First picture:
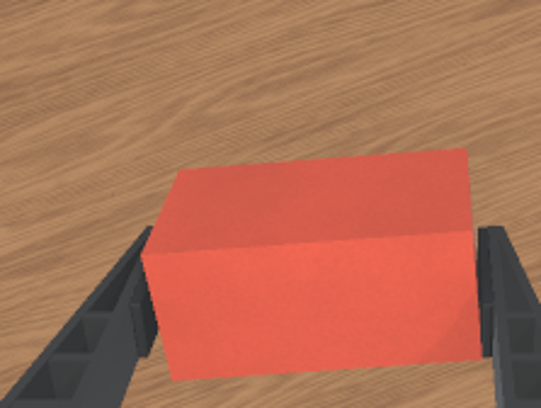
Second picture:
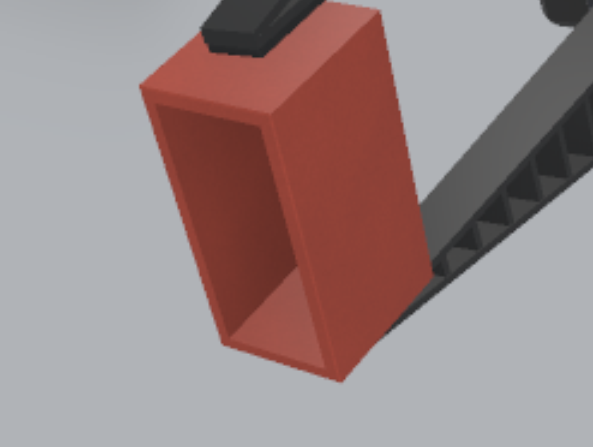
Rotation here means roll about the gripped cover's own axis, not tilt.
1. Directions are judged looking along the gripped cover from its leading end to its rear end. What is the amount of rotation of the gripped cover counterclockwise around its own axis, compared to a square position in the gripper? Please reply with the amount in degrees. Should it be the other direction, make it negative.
-5

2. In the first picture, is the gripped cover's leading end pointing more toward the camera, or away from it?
Away

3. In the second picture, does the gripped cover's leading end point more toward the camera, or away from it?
Toward
